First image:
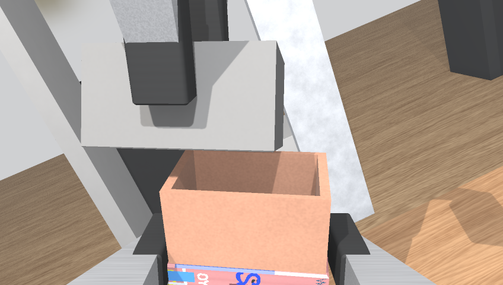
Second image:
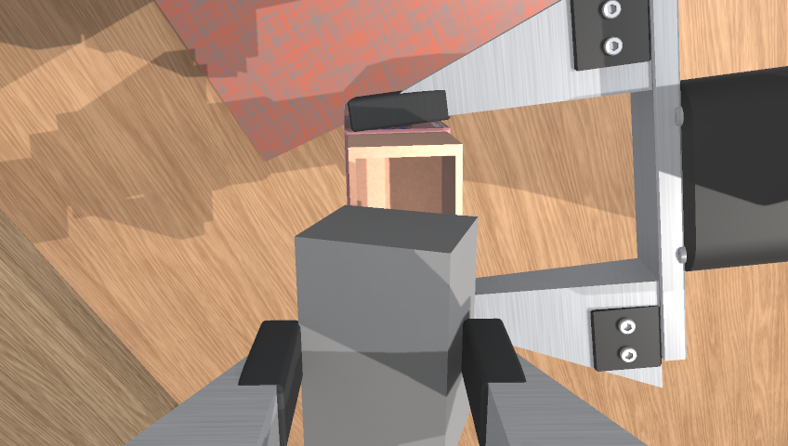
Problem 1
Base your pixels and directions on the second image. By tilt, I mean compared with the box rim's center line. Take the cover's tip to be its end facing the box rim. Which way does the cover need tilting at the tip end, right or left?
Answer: Left
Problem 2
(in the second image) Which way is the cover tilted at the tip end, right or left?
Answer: Right
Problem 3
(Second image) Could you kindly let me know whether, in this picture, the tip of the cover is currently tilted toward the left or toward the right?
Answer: The tip is tilted toward the right.
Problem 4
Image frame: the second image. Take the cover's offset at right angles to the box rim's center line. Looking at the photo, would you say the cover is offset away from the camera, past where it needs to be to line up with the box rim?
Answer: Yes
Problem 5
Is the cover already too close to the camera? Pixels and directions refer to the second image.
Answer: No
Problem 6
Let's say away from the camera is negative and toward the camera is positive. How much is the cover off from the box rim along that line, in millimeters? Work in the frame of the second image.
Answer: -15 mm
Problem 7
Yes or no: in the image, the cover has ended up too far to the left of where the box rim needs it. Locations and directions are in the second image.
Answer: Yes
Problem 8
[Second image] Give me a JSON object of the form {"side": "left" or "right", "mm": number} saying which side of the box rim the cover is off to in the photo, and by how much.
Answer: {"side": "left", "mm": 4}
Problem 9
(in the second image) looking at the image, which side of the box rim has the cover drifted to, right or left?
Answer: left
